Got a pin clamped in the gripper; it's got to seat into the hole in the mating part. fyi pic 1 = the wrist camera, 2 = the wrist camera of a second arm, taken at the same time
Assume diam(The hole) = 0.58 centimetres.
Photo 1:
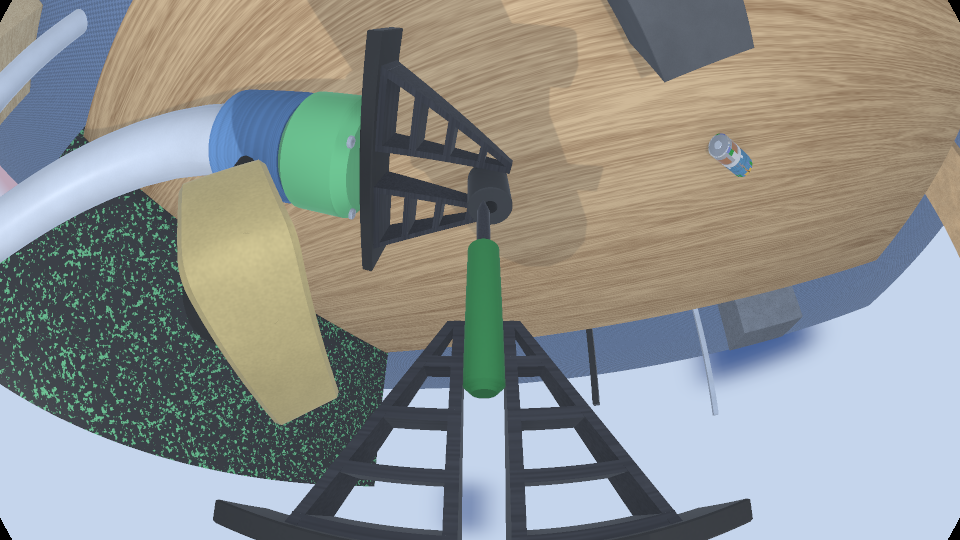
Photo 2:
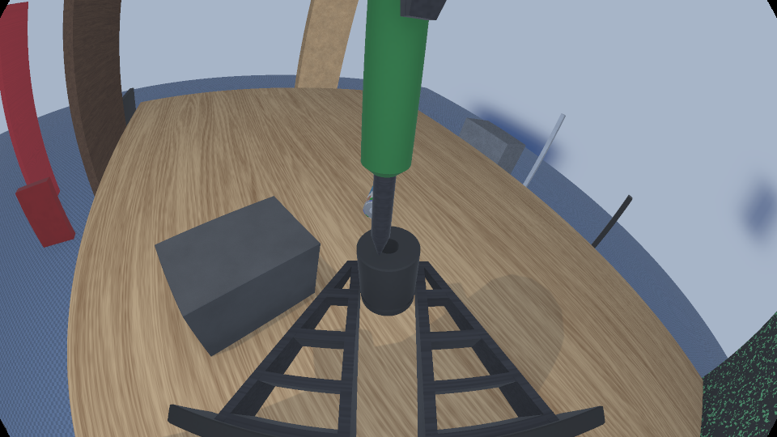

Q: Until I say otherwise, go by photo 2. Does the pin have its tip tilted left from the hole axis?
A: Yes
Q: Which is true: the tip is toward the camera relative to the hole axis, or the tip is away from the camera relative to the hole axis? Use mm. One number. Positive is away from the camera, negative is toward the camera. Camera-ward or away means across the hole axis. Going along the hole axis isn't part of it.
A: -3.3
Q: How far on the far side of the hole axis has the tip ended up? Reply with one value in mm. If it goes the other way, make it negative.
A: -3.3
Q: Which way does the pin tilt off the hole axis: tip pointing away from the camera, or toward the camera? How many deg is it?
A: 1.0° away
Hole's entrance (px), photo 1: (490, 207)
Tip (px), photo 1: (483, 200)
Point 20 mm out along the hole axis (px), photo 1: (492, 238)
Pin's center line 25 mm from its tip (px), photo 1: (483, 244)
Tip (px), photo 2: (379, 254)
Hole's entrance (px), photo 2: (388, 246)
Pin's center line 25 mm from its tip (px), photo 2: (385, 172)
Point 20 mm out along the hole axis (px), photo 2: (389, 184)
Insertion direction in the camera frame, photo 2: [-0.01, 0.77, 0.63]
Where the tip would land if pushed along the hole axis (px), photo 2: (379, 254)
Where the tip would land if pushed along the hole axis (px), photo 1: (483, 200)
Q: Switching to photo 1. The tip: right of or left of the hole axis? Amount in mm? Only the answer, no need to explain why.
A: 2.5 mm left
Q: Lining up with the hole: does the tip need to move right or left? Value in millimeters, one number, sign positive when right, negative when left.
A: +2.5
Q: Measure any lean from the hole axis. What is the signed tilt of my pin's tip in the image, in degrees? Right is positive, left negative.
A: 1.9°
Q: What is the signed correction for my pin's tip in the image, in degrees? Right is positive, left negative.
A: -1.9°
